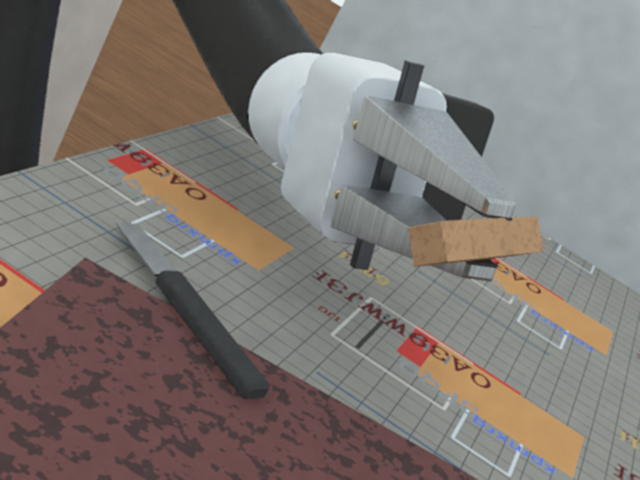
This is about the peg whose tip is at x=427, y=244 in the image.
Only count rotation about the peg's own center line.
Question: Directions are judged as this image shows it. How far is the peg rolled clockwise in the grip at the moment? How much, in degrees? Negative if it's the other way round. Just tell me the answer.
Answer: -29

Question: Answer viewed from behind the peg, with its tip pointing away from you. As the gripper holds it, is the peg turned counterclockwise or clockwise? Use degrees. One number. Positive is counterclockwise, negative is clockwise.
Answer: -29

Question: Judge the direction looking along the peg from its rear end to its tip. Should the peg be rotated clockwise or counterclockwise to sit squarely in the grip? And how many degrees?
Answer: Counterclockwise, 29 degrees
